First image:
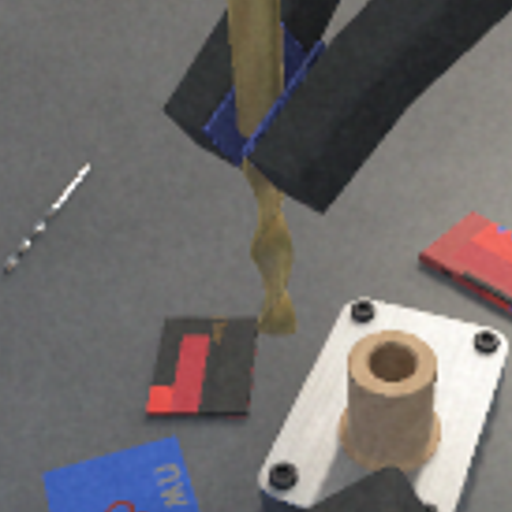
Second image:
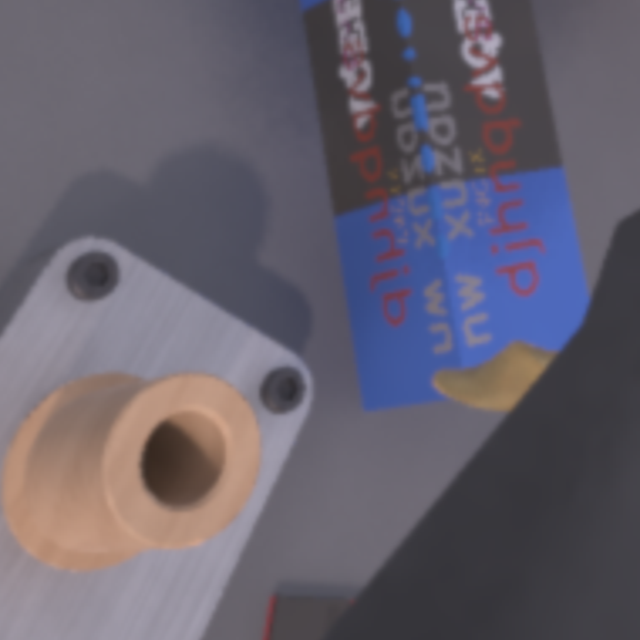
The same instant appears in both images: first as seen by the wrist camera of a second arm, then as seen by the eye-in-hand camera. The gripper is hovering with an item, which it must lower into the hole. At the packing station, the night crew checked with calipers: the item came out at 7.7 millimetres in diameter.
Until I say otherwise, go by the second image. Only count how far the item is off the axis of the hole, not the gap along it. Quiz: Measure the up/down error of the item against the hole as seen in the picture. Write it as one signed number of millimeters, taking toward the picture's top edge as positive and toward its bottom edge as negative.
+3.7 mm
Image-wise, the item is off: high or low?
High
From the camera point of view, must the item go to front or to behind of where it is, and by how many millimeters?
To front, 24.1 mm
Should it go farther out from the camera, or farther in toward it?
Farther in toward the camera, 24.1 mm.
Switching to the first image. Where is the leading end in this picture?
(276, 329)
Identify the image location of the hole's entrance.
(392, 361)
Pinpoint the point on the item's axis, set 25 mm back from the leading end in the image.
(269, 230)
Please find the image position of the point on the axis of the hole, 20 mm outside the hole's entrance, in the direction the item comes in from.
(394, 293)
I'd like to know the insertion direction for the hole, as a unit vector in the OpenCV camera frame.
[-0.01, 0.74, 0.67]
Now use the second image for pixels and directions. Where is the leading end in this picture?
(458, 384)
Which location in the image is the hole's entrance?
(187, 457)
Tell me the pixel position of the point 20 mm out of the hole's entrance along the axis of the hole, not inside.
(277, 445)
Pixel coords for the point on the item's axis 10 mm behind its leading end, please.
(510, 375)
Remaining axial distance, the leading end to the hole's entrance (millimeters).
19.4 mm
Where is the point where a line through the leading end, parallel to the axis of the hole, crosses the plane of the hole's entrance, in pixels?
(367, 398)
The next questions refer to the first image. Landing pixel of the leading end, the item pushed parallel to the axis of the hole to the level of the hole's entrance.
(281, 395)
